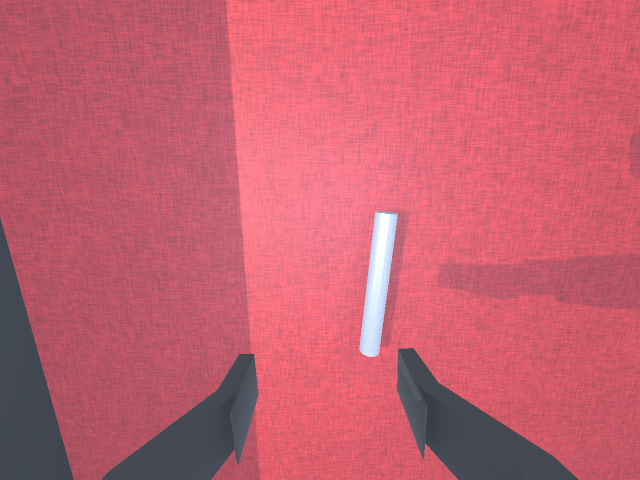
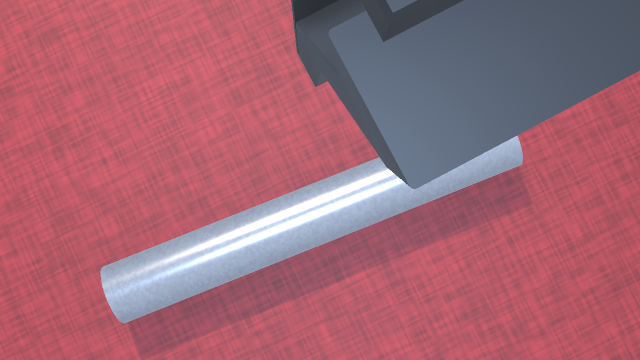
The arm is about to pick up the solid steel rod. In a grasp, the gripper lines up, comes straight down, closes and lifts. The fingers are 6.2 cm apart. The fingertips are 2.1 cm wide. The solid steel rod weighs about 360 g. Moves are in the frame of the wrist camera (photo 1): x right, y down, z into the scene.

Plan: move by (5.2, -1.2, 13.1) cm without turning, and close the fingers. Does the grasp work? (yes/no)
no

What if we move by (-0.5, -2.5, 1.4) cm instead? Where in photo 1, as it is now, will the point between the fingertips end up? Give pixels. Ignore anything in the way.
(315, 307)

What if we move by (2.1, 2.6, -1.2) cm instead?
(380, 454)
